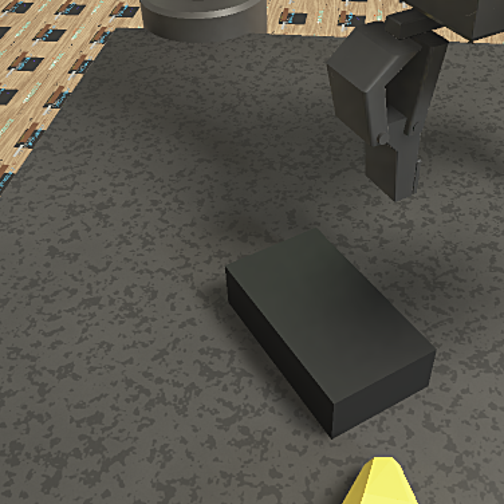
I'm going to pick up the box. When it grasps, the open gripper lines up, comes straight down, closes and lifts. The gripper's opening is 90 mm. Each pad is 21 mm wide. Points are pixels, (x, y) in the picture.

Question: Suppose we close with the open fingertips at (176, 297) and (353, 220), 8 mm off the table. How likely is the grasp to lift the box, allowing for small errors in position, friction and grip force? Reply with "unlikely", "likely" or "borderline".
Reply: borderline
